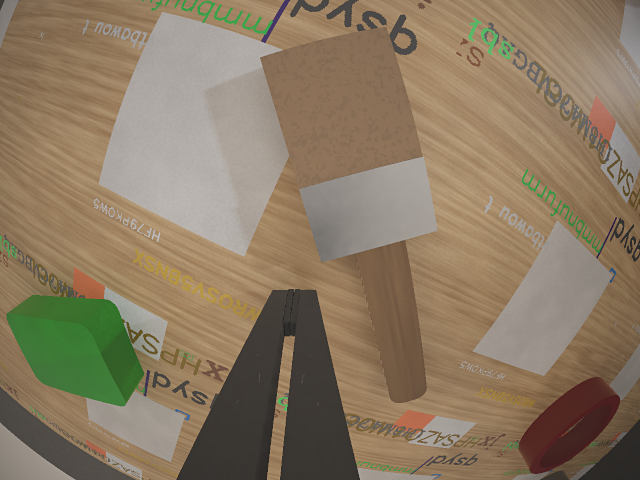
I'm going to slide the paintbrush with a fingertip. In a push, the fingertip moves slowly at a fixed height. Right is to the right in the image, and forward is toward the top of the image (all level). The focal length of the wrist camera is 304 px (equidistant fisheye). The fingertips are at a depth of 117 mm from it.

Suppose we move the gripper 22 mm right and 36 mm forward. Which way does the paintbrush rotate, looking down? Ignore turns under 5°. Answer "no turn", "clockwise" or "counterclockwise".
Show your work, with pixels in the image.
The push goes from (294, 295) to (353, 202).
In the image, it goes mostly up.
The center of mass is at (373, 224).
The push's line passes left of the center of mass.
Pushing up, left of the center of mass, turns it clockwise.
Answer: clockwise
